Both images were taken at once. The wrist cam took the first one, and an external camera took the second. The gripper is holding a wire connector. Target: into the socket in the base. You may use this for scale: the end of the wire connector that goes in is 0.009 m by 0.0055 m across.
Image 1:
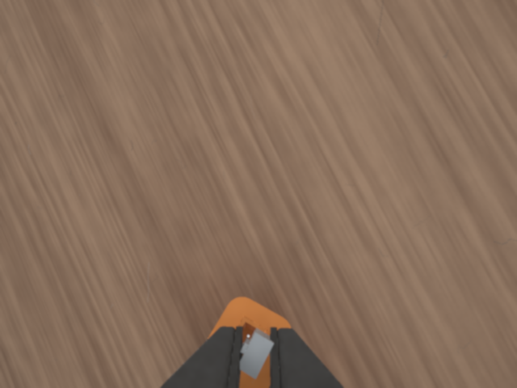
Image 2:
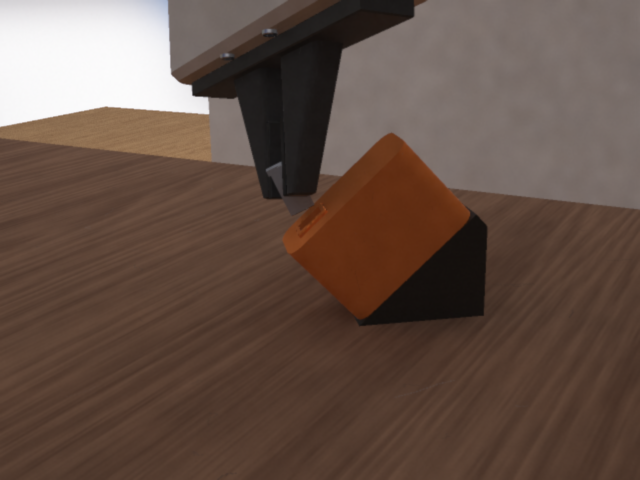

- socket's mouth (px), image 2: [309, 218]
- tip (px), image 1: [256, 344]
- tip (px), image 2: [302, 209]
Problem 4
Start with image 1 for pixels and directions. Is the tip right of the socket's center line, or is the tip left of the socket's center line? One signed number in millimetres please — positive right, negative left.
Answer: 3.6
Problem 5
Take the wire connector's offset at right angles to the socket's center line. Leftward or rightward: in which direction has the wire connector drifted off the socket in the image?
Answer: Rightward
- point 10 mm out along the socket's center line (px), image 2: [289, 199]
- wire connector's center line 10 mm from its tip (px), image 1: [256, 350]
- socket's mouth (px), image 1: [246, 339]
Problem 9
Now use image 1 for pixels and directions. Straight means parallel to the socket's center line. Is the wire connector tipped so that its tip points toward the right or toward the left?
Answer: Its tip points toward the right.
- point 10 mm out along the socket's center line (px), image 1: [246, 332]
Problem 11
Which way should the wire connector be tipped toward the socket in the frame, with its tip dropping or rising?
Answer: dropping
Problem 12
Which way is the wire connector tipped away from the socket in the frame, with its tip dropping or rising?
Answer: rising
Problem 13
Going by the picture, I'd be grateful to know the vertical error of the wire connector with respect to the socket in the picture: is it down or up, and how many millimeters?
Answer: Down, 2.2 mm
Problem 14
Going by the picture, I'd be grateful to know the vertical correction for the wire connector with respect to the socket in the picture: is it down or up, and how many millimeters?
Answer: Up, 2.2 mm
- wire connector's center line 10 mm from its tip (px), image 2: [289, 184]
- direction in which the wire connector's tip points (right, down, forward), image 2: [0.44, 0.87, 0.22]
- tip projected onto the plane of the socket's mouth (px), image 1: [256, 346]
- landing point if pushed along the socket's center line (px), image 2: [308, 215]
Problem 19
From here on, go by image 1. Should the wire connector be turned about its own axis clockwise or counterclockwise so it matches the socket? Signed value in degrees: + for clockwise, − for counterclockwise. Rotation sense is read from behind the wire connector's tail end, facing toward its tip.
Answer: 0
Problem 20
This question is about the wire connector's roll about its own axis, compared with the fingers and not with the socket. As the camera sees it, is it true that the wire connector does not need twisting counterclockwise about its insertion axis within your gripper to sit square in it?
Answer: No
